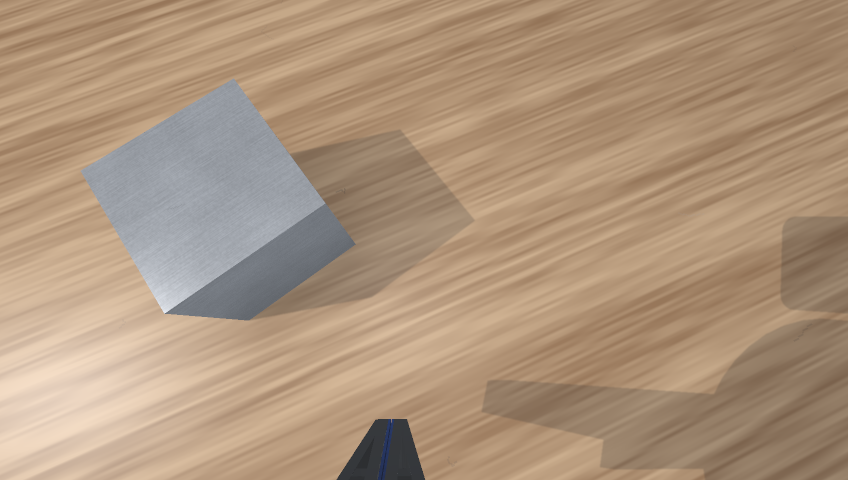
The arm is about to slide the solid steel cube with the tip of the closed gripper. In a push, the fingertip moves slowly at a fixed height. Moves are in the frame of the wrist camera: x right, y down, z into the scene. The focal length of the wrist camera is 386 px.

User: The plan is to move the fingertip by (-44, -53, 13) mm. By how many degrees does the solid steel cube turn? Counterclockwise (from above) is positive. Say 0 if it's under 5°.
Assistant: 0

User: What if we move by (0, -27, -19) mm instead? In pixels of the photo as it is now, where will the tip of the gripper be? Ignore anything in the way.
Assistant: (384, 361)

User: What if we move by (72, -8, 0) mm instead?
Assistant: (654, 410)
